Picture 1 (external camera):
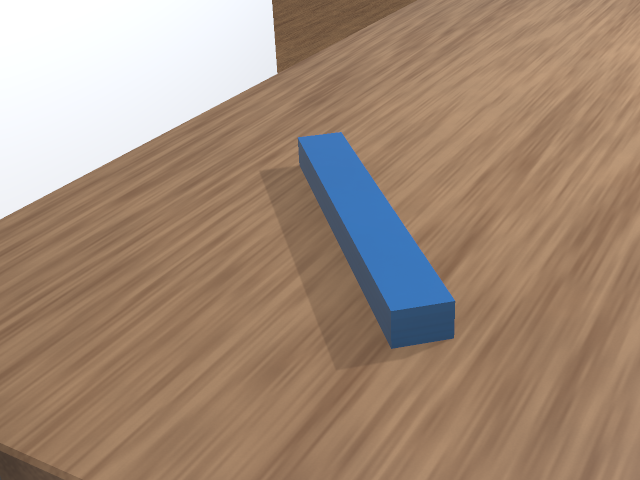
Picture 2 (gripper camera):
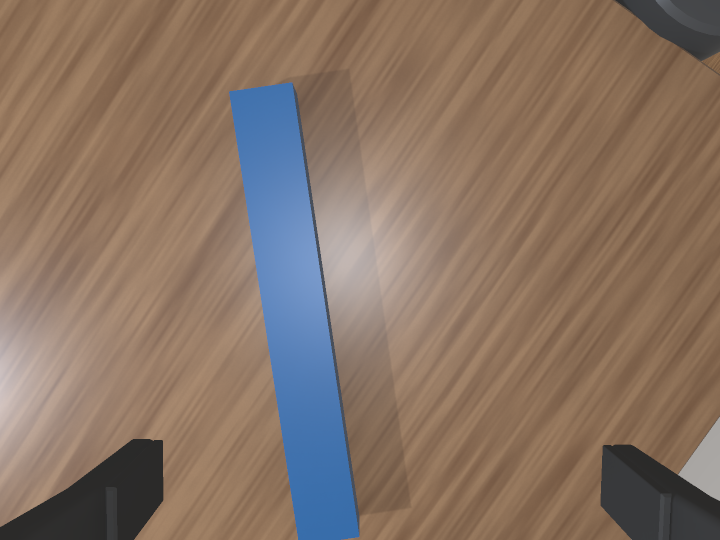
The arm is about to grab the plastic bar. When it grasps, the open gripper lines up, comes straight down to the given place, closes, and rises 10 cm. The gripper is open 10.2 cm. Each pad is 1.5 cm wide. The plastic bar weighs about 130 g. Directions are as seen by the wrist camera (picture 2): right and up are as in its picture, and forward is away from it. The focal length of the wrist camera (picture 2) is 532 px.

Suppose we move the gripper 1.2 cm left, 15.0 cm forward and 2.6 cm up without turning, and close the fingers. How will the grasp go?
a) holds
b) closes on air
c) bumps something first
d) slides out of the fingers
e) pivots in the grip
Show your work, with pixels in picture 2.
Open fingertips: (248, 310) and (446, 313)
Their height above the table: 0.8 cm
Way in: clear.
The fingers overlap it by 1.3 cm from their tips.
Width at the pads: 3.0 cm
Once gripped, the pads press on it head-on.
Weight: about 130 g
Center of mass: (298, 316), 0.3 cm horizontally from the middle of where it's gripped
The pads can hold that.
Answer: a
